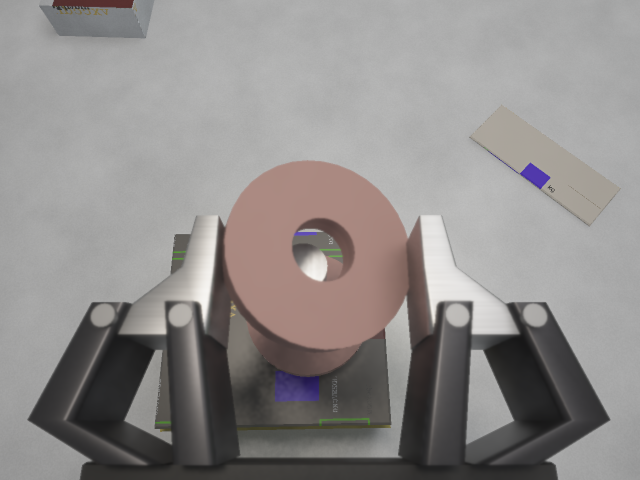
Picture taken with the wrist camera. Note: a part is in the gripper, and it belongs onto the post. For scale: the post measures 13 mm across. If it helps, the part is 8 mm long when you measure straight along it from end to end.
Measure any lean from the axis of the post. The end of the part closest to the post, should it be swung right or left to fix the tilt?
It should be swung right.
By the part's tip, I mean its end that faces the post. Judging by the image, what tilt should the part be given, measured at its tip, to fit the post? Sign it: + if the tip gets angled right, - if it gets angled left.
18°
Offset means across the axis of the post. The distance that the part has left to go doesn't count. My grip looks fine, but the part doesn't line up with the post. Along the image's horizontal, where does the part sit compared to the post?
To the right of it.
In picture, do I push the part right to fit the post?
No
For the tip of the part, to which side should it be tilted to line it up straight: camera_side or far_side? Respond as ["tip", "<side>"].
["tip", "camera_side"]
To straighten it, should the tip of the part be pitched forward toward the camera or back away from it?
The tip should be pitched forward toward the camera.
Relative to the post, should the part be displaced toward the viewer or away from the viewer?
Away from the viewer
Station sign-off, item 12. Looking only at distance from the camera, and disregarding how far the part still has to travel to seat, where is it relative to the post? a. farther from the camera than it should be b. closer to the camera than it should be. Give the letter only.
b
